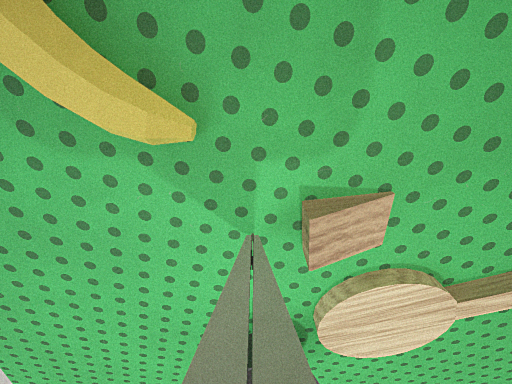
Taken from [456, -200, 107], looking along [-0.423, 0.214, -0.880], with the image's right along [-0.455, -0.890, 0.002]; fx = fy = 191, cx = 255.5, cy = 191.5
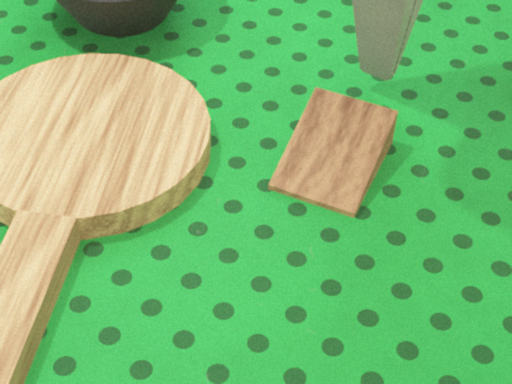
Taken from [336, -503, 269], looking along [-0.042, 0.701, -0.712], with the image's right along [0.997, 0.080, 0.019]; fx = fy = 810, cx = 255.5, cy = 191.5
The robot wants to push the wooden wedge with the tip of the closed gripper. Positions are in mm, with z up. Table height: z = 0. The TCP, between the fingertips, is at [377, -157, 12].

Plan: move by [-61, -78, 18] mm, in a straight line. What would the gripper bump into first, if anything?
The wooden wedge
